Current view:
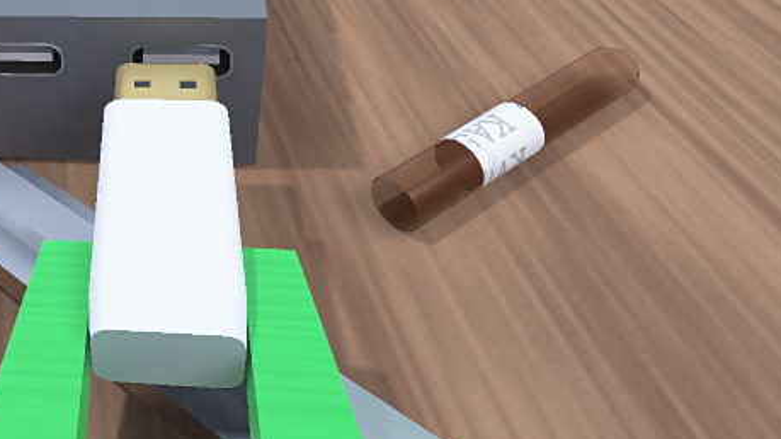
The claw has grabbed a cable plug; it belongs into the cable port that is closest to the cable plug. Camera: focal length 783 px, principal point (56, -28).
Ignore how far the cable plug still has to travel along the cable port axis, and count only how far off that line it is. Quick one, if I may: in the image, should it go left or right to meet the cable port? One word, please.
right

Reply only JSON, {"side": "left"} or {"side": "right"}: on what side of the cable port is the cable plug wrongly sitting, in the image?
{"side": "left"}

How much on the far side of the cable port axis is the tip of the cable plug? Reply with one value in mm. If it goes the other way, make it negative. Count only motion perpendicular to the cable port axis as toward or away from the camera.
-0.3

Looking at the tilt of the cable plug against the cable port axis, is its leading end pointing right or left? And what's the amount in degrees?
1 degree left
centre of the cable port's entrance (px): (181, 61)
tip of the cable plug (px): (165, 77)
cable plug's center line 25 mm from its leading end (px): (166, 191)
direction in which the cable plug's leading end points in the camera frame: [0.11, -0.55, 0.83]
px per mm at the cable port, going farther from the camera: 4.4
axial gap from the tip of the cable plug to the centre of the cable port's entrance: 4.3 mm
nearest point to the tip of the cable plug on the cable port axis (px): (181, 78)
